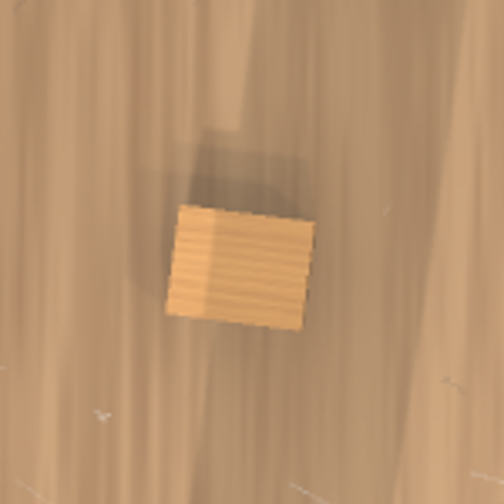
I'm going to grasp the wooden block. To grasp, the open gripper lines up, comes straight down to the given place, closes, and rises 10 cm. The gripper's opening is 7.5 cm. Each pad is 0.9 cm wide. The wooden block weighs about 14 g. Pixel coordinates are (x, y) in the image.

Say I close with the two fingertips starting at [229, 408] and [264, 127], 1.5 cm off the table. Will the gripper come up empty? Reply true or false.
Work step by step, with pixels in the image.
Way in: clear.
The fingers overlap it by 0.7 cm from their tips.
Width at the pads: 2.8 cm
Once gripped, the pads press on it head-on.
Weight: about 14 g
Center of mass: [242, 268], 0.1 cm horizontally from the middle of where it's gripped
The pads can hold that.
Answer: false
